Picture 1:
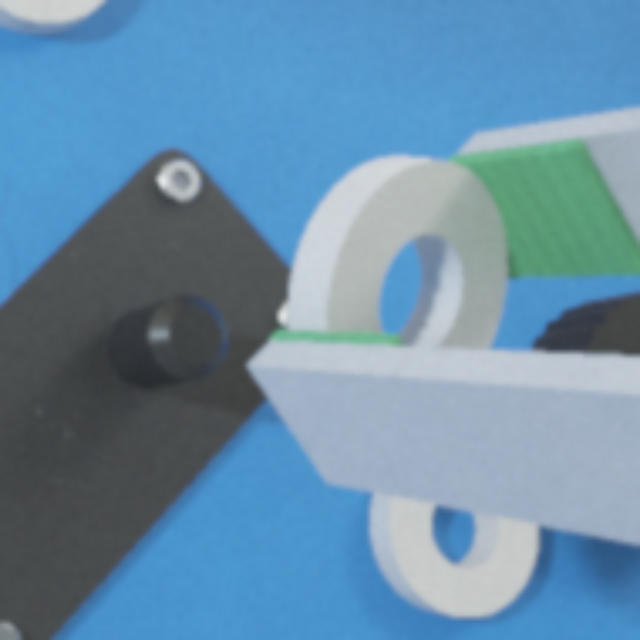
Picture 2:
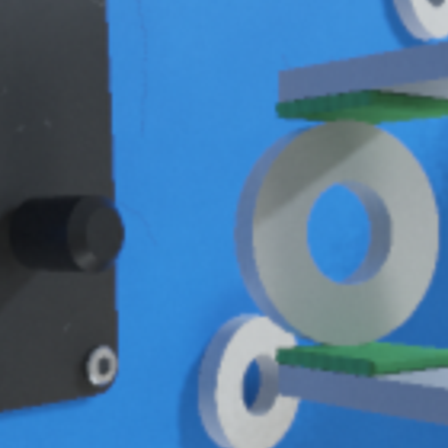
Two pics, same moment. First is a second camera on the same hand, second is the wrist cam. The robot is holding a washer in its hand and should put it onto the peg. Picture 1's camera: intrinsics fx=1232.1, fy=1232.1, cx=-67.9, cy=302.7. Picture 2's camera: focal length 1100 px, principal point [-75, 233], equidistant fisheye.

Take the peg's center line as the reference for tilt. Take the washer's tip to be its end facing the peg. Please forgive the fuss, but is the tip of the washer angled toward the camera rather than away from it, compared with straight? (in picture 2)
No
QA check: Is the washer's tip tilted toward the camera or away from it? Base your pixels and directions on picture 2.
The tip is tilted 24° away from the camera.
